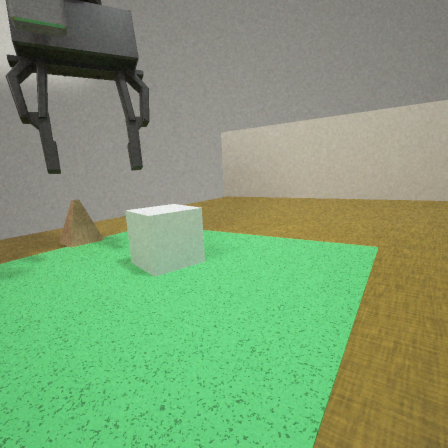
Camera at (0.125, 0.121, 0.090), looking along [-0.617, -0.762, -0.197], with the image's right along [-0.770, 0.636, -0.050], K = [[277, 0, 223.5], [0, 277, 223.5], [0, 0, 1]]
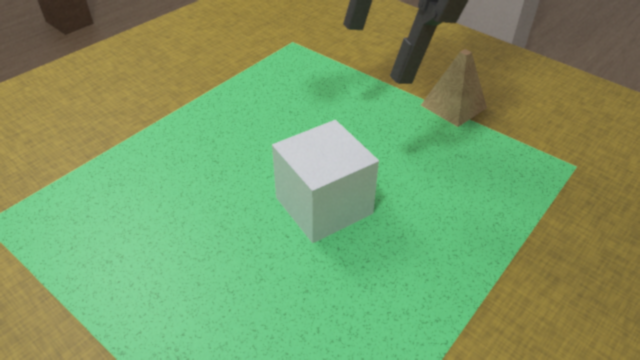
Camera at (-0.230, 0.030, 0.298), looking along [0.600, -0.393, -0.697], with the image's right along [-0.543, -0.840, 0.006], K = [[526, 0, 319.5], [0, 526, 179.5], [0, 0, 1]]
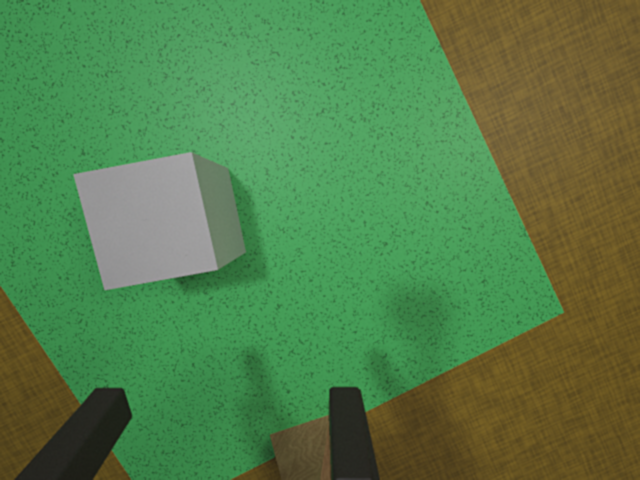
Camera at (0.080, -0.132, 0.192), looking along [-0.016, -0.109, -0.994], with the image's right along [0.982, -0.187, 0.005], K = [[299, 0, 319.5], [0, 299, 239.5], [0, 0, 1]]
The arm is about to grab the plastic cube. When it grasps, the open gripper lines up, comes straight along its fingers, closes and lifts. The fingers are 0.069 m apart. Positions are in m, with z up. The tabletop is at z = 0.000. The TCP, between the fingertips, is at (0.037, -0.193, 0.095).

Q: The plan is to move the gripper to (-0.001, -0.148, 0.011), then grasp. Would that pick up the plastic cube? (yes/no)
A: yes

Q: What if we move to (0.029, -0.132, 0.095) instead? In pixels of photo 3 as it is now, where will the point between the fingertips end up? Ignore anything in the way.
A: (164, 234)
